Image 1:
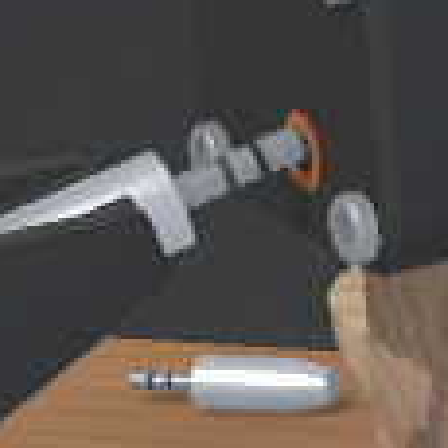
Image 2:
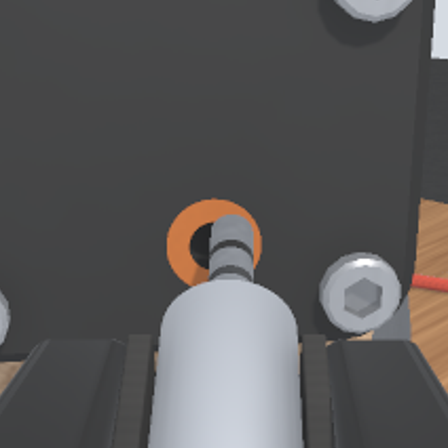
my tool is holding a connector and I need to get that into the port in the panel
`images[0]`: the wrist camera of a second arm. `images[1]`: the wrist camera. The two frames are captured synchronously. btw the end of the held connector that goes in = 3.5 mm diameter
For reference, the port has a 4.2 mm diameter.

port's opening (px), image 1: [302, 151]
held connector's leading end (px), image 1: [300, 140]
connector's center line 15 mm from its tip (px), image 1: [162, 201]
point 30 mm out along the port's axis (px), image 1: [15, 209]
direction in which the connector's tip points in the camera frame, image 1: [0.87, -0.42, 0.25]
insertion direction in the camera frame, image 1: [0.87, -0.21, 0.45]
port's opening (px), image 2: [214, 246]
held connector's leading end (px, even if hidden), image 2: [232, 229]
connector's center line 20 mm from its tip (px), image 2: [227, 390]
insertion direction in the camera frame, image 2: [-0.12, -0.51, 0.85]
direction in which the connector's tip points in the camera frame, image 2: [0.00, -0.72, 0.69]
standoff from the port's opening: 1 mm
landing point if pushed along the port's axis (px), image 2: [231, 226]
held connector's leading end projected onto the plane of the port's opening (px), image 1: [307, 138]

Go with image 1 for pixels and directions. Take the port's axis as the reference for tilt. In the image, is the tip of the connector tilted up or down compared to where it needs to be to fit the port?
up

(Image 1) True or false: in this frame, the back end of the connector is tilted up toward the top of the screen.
False

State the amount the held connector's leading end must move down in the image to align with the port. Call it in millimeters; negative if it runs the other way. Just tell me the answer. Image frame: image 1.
1

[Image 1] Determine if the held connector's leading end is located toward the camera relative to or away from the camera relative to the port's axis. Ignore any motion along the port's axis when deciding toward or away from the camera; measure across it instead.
toward

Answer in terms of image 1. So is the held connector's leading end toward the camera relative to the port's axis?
yes

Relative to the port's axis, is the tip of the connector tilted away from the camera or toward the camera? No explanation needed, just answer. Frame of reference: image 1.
toward

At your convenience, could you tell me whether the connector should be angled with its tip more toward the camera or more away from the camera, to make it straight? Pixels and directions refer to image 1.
Away

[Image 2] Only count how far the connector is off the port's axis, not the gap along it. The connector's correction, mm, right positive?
-2 mm

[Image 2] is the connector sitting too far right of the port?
yes
